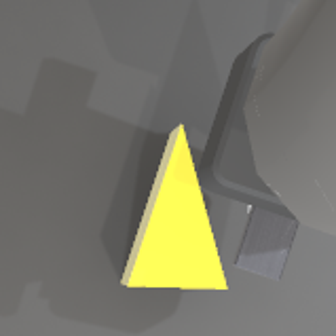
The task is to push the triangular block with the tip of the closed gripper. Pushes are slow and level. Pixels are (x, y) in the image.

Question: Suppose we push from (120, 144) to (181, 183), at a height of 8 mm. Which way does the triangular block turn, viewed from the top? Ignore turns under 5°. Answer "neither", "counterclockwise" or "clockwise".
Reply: clockwise
